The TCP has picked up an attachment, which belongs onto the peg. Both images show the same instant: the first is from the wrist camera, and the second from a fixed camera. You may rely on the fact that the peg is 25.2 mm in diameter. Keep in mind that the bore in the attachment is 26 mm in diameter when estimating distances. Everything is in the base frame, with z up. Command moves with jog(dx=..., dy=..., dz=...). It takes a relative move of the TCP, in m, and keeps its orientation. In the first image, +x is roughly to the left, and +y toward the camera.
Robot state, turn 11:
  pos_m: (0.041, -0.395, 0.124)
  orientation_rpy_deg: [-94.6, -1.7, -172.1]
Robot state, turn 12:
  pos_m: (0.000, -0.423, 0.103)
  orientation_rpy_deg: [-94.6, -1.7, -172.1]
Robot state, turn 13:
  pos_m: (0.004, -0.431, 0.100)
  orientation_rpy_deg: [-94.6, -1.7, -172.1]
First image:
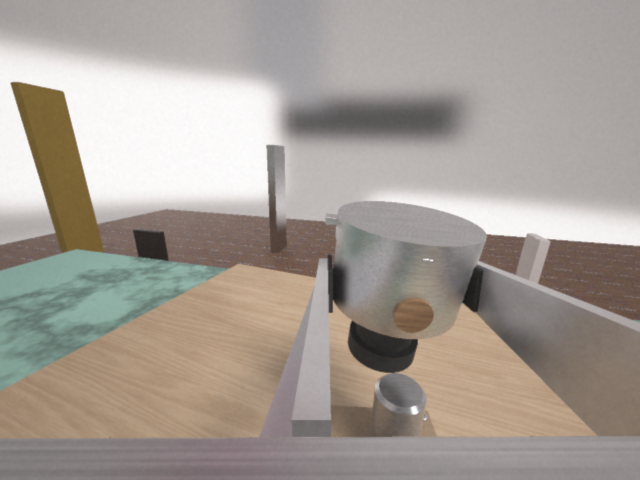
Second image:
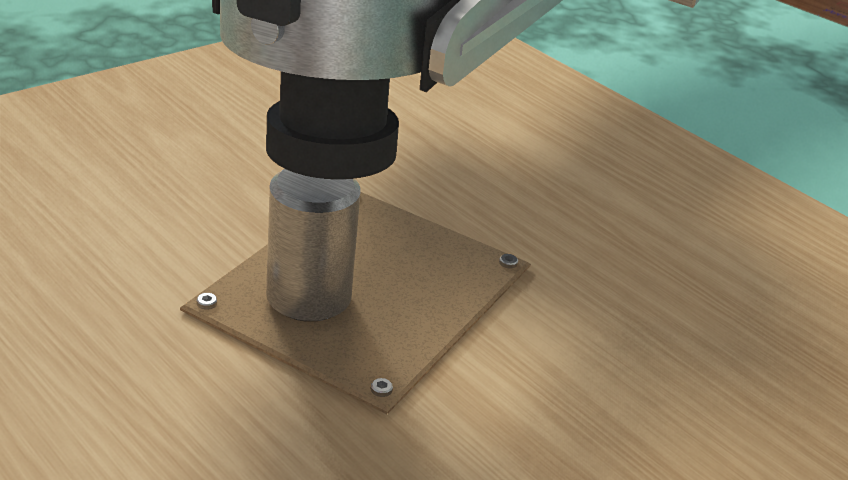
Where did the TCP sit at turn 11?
(0.041, -0.395, 0.124)
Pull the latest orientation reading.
[-94.6, -1.7, -172.1]
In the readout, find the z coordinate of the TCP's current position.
0.100
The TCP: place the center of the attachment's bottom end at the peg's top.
jog(dx=-0.011, dy=0.008, dz=-0.018)
